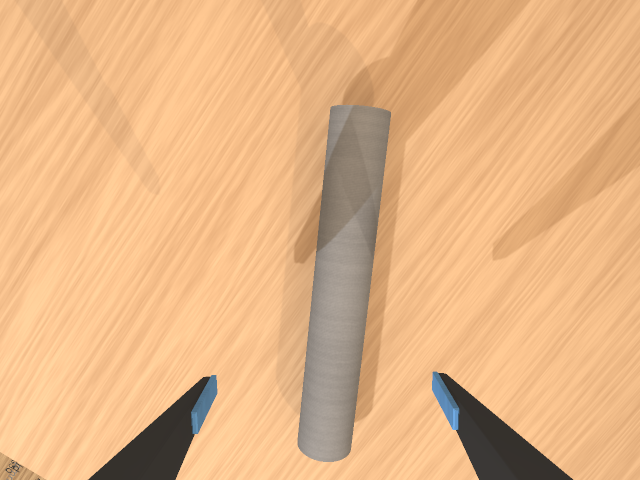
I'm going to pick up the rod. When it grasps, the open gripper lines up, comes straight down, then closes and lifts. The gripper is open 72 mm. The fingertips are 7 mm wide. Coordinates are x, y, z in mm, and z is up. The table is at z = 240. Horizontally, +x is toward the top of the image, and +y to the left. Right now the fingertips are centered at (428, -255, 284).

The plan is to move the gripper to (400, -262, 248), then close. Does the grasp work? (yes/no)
yes

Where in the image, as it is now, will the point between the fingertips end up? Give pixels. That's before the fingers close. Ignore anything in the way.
(338, 403)
